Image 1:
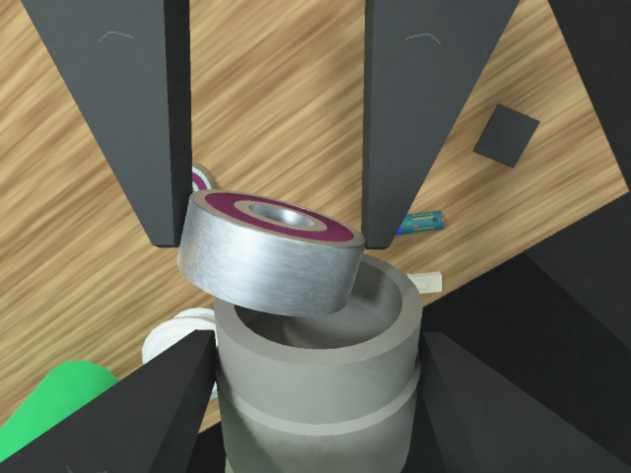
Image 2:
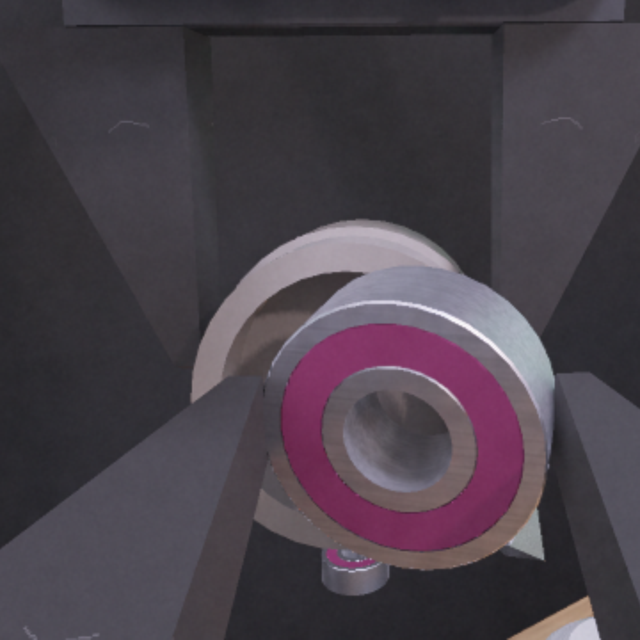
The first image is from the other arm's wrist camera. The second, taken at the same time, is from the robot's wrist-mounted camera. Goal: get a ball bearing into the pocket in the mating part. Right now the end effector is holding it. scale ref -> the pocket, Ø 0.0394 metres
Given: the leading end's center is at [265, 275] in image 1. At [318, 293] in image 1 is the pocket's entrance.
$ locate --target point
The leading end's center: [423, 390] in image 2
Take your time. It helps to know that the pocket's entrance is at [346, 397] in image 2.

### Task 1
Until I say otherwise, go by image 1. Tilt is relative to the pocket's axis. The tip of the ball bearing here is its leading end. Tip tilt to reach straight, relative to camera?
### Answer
11° away from the camera.
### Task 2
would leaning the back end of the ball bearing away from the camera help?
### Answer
no
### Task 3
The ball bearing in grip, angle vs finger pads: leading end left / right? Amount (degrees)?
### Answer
15° left
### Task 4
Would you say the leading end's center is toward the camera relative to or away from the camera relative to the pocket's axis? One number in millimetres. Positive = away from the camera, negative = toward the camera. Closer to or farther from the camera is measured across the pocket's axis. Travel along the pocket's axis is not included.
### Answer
-2.0
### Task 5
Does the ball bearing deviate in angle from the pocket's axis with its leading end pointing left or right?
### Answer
left
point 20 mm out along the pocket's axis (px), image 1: [318, 215]
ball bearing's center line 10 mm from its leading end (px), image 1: [276, 233]
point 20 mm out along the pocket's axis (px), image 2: [334, 442]
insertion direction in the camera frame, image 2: [0.00, -0.04, 1.00]
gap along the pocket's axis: 6.5 mm
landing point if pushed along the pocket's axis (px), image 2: [422, 378]
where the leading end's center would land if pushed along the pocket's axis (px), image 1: [266, 299]
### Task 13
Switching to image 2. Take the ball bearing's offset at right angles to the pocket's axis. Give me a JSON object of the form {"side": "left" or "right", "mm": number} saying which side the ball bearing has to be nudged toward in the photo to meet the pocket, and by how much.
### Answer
{"side": "left", "mm": 11.3}
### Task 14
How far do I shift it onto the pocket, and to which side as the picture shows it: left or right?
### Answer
11.3 mm to the left
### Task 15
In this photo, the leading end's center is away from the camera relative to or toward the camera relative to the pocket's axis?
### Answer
toward
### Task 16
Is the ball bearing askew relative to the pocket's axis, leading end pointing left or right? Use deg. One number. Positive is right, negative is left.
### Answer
14
